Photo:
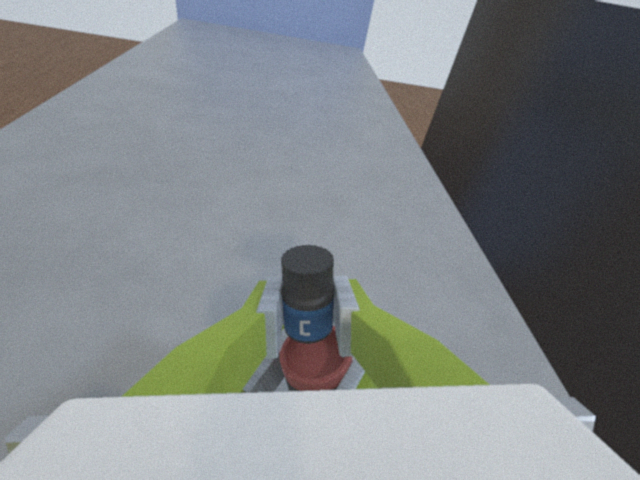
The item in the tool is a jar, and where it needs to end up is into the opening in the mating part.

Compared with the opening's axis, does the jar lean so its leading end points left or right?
Left
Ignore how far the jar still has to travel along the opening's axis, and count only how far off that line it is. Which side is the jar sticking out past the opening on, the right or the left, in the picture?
left
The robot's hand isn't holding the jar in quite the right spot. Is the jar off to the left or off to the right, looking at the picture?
It's off to the left.
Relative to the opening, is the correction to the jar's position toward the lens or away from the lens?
Toward the lens
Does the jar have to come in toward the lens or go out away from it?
in
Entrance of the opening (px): [315, 350]
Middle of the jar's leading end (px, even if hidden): [308, 328]
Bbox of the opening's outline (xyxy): [284, 326, 346, 378]
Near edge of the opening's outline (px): [320, 377]
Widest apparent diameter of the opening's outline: 62 px
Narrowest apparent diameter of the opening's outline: 51 px
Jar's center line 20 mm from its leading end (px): [308, 291]
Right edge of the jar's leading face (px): [327, 326]
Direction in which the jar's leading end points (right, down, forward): [-0.01, 0.86, 0.51]
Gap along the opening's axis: 8.7 mm
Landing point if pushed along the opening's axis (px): [311, 341]
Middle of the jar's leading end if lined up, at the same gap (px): [312, 337]
